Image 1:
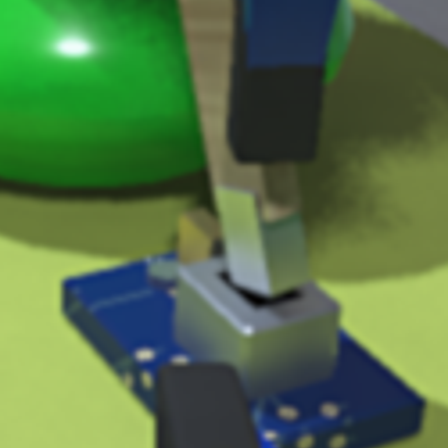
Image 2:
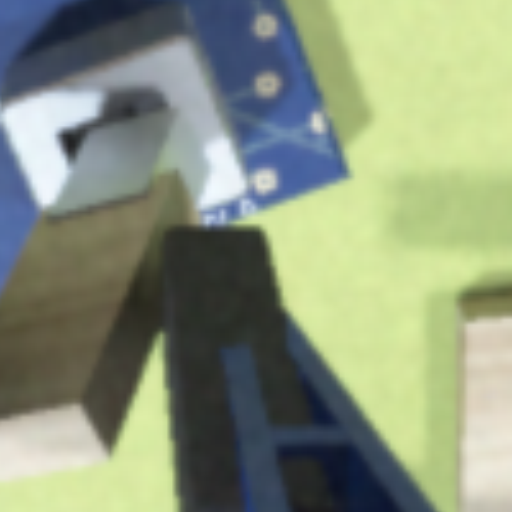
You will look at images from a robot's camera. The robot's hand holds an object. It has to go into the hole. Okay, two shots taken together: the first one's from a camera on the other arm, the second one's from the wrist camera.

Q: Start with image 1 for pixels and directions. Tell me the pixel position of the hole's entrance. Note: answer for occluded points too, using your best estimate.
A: [258, 285]
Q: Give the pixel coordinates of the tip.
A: [271, 282]
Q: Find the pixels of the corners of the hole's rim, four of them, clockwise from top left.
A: [214, 273], [262, 261], [304, 297], [255, 310]
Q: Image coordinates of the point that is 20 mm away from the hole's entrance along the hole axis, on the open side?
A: [276, 125]
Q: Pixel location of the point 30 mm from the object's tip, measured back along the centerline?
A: [225, 18]
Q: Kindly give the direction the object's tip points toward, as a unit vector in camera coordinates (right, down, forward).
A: [0.21, 0.95, 0.25]
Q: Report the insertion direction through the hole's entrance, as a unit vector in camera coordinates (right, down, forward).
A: [-0.01, 0.87, 0.49]
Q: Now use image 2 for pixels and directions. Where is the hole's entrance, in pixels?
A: [125, 151]
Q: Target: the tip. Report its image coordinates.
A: [152, 147]
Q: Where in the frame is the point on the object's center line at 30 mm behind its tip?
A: [33, 411]
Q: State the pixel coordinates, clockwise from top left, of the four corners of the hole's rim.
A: [53, 132], [163, 90], [195, 170], [87, 210]
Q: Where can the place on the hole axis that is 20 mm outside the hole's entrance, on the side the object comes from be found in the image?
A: [131, 263]
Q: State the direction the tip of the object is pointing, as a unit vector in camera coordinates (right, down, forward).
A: [0.27, -0.47, 0.84]
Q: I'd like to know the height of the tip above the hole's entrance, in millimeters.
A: 1.5 mm
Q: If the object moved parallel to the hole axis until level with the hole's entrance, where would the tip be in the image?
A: [151, 139]
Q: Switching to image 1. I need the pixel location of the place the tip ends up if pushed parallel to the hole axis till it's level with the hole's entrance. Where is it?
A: [270, 294]
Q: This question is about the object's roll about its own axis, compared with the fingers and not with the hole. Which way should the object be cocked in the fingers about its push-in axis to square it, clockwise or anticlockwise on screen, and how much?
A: clockwise, 26°
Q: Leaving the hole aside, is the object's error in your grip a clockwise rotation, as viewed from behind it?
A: No
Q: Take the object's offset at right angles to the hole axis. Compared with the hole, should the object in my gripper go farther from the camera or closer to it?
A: It should go farther from the camera.
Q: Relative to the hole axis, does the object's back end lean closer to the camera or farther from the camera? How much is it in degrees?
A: farther, 12 degrees
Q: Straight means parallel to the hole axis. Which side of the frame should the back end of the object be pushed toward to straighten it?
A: Right
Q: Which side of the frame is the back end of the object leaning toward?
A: Left
